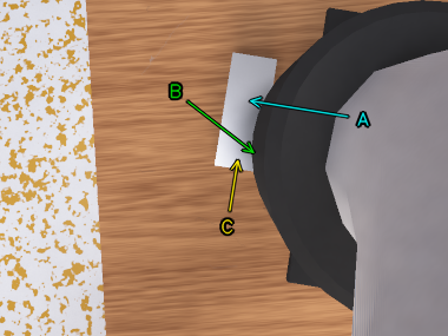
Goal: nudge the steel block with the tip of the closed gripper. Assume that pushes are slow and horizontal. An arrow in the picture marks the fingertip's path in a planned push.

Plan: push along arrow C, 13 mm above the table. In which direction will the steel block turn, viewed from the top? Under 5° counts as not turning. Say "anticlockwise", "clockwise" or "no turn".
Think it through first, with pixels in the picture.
The push goes from (229, 210) to (237, 160).
In the picture, it goes mostly up.
The center of mass is at (244, 112).
The push's line passes through the center of mass.
Pushing up, through the center of mass, slides it with almost no turn.
Answer: no turn
